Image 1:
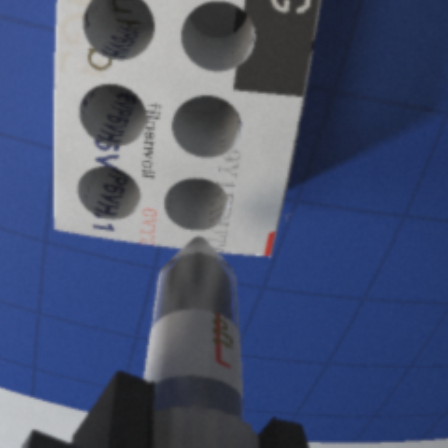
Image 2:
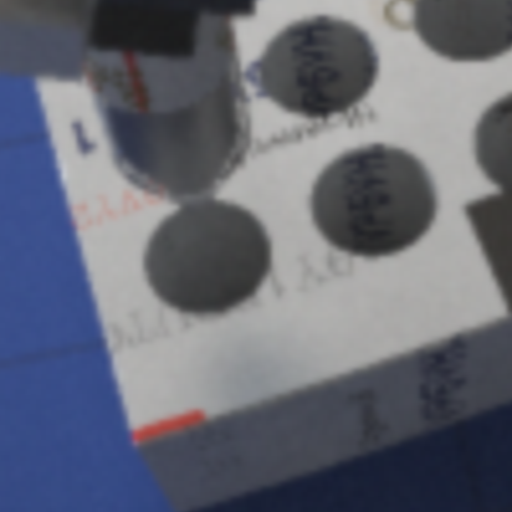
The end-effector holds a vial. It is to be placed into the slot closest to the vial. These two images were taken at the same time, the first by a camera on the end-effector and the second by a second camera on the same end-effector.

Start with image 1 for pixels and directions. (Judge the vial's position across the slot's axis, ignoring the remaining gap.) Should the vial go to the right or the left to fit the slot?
It should go to the left.
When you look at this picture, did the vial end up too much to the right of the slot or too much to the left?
right
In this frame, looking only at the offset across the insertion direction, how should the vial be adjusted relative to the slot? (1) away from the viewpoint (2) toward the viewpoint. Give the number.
1
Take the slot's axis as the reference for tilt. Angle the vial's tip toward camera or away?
toward
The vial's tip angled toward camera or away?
away
